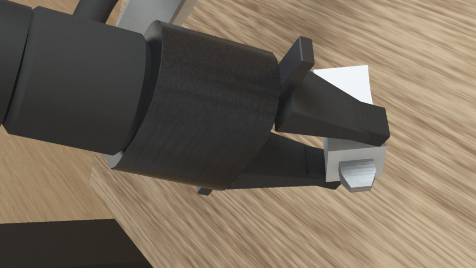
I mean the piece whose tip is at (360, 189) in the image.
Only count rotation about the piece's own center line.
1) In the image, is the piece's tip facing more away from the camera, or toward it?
Toward
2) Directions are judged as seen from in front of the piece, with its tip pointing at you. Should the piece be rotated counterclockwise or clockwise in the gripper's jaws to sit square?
Clockwise
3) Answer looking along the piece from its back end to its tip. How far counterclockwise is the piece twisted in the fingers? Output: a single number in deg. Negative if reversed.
-27.1
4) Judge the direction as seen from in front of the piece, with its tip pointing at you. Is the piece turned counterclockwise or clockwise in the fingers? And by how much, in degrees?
27.1° counterclockwise
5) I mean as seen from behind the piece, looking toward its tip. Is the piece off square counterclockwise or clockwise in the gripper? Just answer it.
Clockwise
